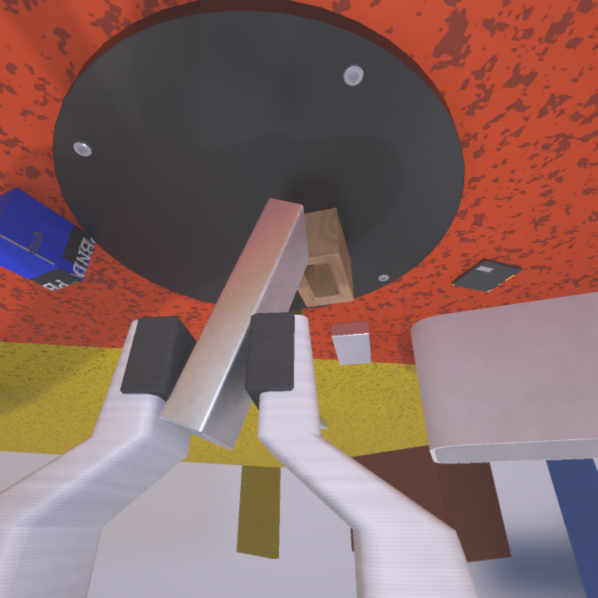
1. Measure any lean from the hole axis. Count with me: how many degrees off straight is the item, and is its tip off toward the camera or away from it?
2 degrees, toward the camera.
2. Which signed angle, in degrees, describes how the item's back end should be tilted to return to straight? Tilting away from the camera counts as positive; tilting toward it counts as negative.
-2°
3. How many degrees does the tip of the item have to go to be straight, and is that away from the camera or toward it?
2°, away from the camera
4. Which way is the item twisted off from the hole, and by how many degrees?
Clockwise, 11°
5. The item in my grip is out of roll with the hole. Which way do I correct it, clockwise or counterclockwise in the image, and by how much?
Counterclockwise, by 11°.
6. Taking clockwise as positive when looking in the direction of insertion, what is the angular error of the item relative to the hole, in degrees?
11°
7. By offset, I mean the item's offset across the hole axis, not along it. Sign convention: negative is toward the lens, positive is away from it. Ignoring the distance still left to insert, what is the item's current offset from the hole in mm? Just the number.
-42.8
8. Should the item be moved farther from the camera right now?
Yes
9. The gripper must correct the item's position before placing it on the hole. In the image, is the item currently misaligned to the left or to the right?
To the left
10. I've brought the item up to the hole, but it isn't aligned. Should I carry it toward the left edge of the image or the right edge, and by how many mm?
The right edge, 8.9 mm
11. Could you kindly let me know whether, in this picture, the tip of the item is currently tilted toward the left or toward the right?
The tip is tilted toward the right.
